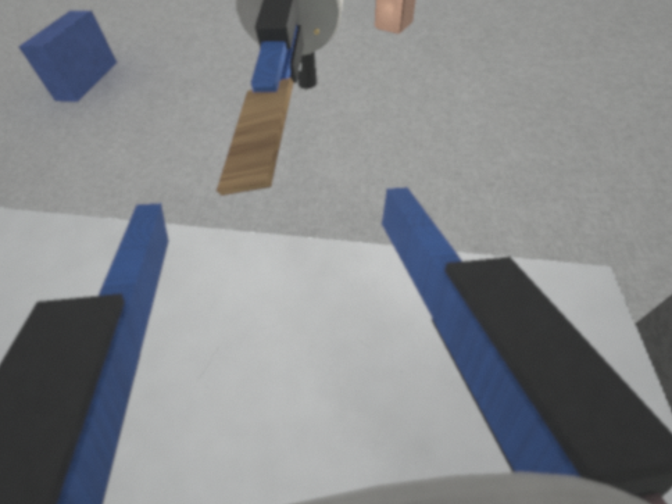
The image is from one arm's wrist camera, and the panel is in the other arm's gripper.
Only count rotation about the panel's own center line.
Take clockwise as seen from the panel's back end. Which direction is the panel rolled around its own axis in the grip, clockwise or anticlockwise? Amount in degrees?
clockwise, 20 degrees
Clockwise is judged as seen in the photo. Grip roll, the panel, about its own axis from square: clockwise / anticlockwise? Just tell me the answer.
anticlockwise
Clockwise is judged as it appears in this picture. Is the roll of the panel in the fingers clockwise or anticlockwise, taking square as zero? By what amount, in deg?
anticlockwise, 20 degrees
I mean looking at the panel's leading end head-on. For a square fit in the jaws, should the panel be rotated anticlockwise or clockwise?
clockwise
